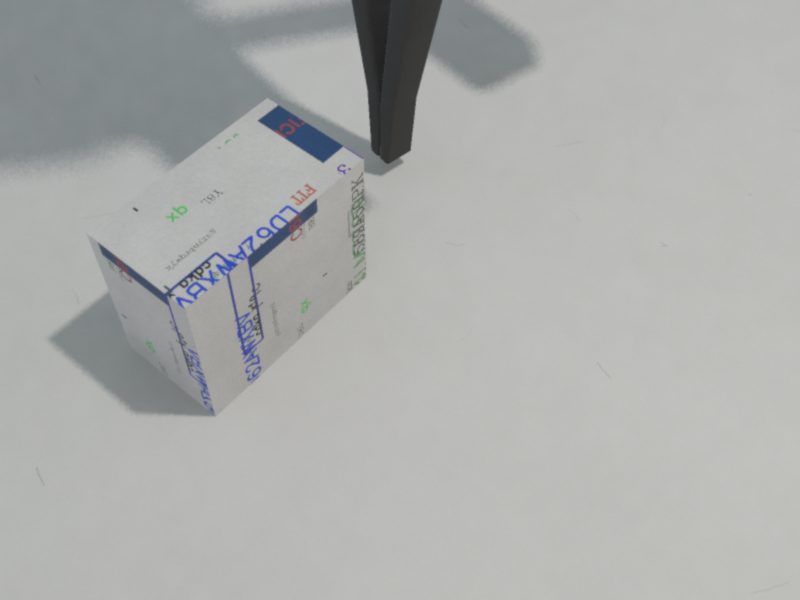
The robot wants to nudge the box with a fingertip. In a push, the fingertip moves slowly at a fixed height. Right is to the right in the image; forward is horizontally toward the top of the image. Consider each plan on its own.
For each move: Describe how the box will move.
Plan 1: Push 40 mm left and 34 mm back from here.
It slides, and turns counterclockwise by about 10° (seen from above).
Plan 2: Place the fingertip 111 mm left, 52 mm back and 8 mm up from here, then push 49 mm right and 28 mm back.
It slides, and turns counterclockwise by about 25° (seen from above).
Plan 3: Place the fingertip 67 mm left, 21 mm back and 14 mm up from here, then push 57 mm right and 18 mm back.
It slides, and turns clockwise by about 45° (seen from above).
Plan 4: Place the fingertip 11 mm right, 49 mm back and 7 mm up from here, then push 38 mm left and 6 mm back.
It slides, and turns counterclockwise by about 25° (seen from above).
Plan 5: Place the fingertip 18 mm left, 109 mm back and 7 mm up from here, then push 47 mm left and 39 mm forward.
It slides, and turns clockwise by about 50° (seen from above).
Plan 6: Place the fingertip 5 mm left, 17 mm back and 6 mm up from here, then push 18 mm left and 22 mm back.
It slides along with almost no turn.
